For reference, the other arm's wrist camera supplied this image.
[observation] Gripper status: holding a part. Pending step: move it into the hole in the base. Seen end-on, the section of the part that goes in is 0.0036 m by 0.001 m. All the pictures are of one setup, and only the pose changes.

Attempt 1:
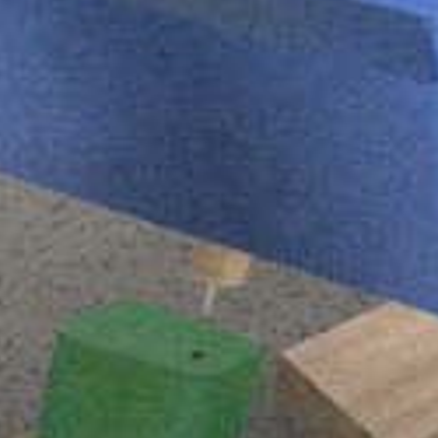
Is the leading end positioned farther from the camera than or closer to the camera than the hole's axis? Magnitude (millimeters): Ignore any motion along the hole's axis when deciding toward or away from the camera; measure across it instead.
0.0 mm
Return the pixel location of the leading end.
[207, 314]

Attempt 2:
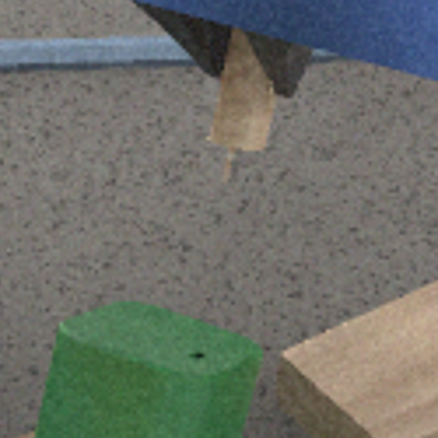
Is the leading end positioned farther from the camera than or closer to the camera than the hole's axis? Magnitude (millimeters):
0.3 mm farther
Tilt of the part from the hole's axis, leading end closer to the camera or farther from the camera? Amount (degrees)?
1° closer
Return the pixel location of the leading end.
[228, 183]

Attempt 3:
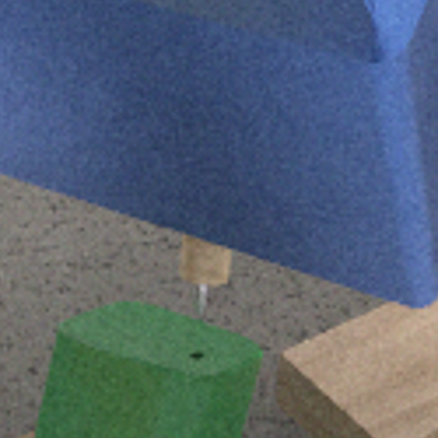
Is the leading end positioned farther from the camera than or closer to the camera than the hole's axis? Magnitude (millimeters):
0.3 mm farther
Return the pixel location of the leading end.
[199, 310]

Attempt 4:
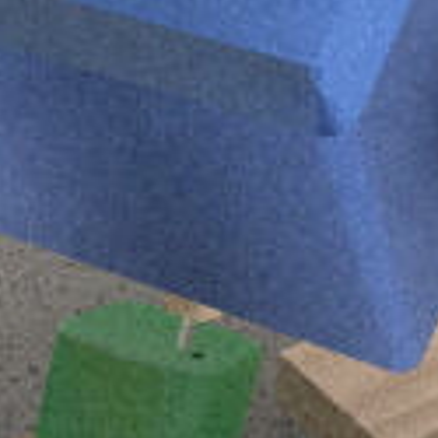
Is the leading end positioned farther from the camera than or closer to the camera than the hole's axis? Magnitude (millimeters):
8.3 mm closer
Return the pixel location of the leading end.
[183, 348]

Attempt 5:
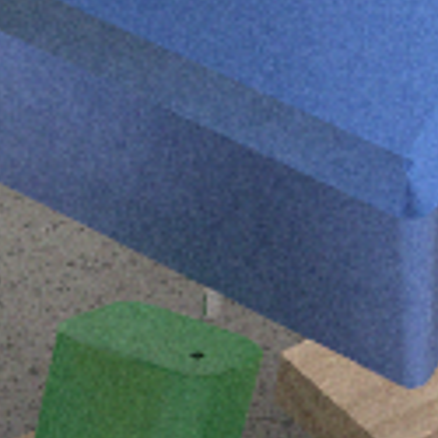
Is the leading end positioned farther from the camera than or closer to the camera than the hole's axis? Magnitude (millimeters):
1.5 mm farther
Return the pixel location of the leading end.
[210, 316]

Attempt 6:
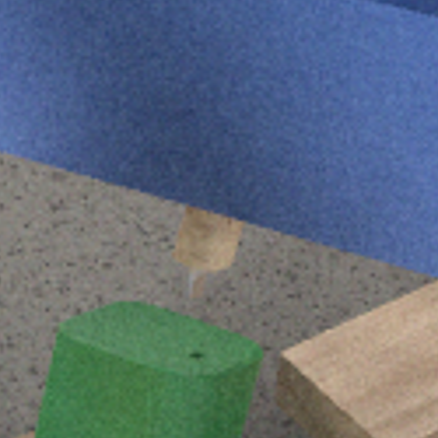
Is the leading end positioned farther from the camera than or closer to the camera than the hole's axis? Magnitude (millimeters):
6.6 mm closer
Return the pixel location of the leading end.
[191, 296]

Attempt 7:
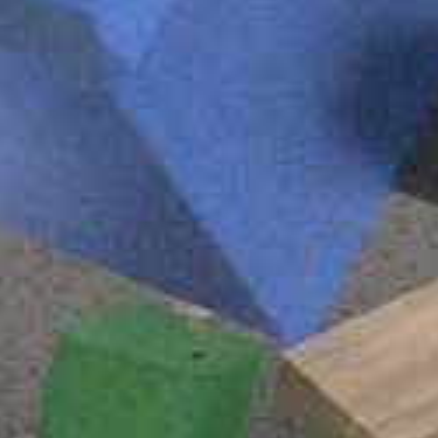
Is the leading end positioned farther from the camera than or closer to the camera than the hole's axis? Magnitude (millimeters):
3.1 mm closer
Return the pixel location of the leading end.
[192, 342]

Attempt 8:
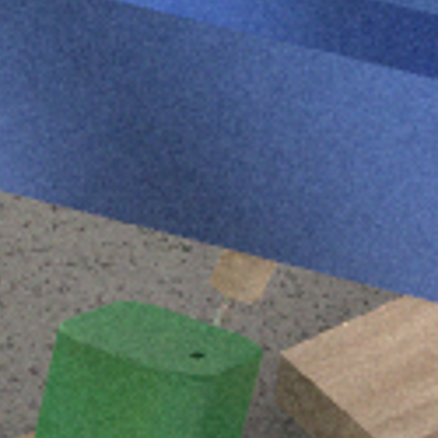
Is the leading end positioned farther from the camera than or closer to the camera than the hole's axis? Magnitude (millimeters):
4.9 mm closer
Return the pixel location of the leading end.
[219, 323]
